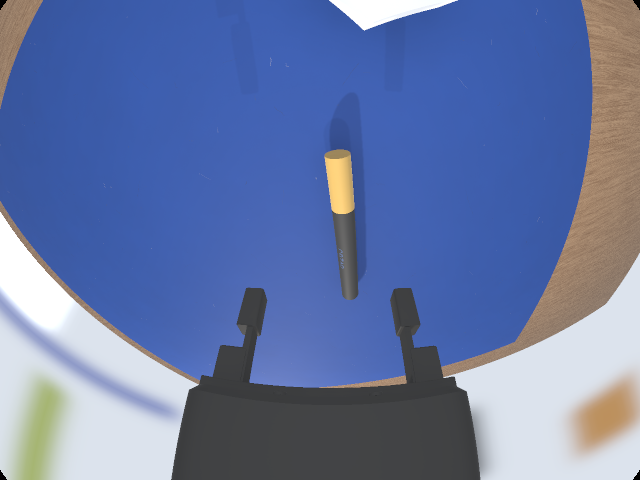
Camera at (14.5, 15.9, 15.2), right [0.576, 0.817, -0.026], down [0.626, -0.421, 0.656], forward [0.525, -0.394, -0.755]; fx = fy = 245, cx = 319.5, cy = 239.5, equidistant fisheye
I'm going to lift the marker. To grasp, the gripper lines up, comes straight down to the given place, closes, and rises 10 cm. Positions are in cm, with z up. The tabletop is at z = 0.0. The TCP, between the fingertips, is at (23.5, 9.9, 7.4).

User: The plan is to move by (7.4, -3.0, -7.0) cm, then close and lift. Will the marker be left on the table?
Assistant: No.
